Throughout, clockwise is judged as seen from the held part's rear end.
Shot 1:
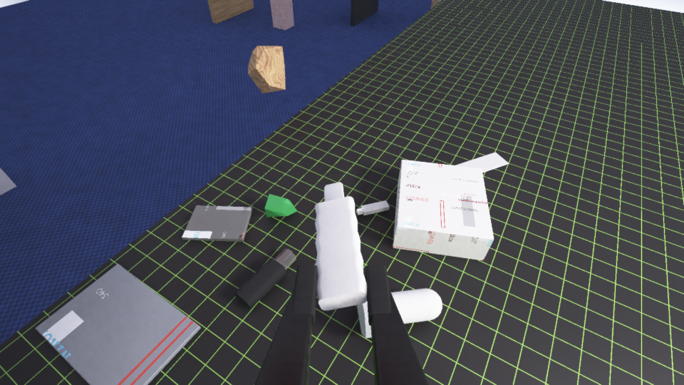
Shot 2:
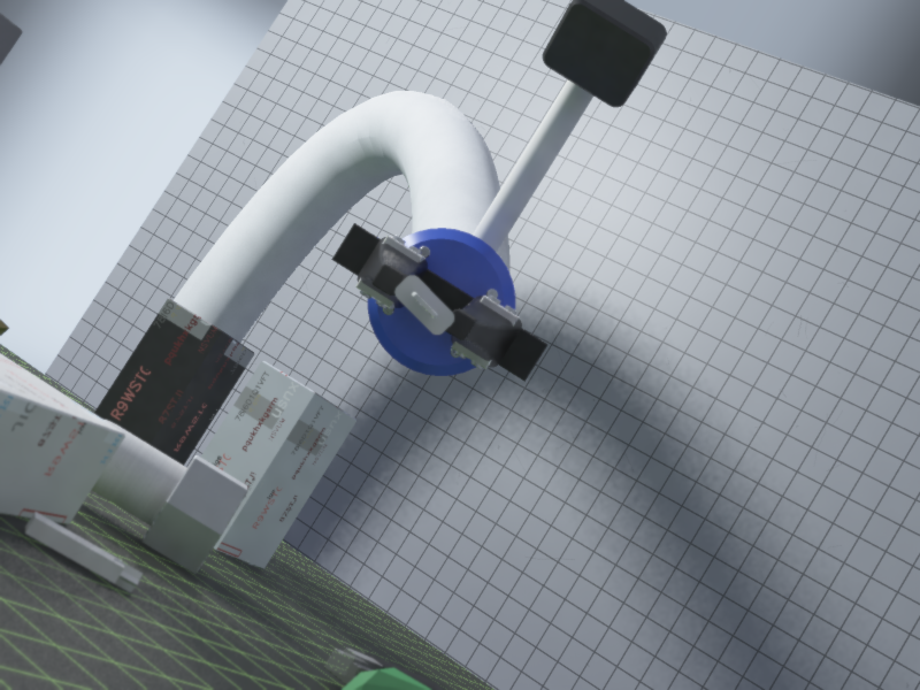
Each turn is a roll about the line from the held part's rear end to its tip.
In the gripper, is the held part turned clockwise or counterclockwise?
counterclockwise
